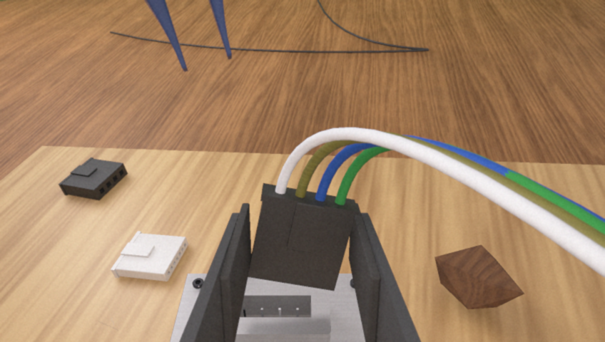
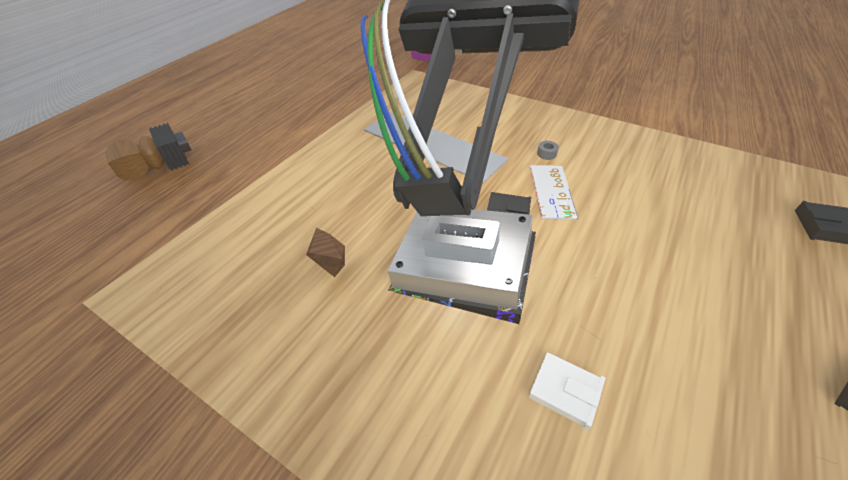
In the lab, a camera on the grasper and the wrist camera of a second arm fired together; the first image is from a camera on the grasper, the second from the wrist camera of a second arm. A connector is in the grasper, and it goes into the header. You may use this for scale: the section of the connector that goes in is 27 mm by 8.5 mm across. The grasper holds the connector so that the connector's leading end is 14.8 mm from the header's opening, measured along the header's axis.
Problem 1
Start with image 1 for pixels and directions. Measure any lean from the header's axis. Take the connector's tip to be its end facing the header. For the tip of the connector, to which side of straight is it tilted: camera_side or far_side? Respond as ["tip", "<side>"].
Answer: ["tip", "camera_side"]
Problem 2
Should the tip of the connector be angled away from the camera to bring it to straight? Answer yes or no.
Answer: yes
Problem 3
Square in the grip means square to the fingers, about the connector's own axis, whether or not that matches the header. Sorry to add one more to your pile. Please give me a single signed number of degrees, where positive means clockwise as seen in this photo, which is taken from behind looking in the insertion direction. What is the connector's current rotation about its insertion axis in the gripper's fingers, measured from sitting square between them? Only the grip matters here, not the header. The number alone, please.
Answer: -1.8
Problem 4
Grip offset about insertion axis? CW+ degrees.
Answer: -1.8°
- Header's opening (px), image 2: (460, 230)
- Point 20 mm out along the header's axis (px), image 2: (457, 202)
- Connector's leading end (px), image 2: (445, 209)
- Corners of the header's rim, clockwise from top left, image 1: (231, 295), (311, 295), (311, 317), (228, 317)
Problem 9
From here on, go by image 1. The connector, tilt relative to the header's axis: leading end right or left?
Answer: Left
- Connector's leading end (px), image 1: (291, 276)
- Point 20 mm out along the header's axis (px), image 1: (268, 266)
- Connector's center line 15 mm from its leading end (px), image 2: (433, 192)
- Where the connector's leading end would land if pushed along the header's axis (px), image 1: (291, 305)
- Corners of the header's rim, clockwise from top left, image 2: (438, 222), (486, 228), (483, 239), (434, 233)
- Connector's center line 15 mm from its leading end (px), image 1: (301, 235)
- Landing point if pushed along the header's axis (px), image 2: (447, 229)
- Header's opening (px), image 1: (270, 306)
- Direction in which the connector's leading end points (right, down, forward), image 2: [0.42, 0.48, 0.77]
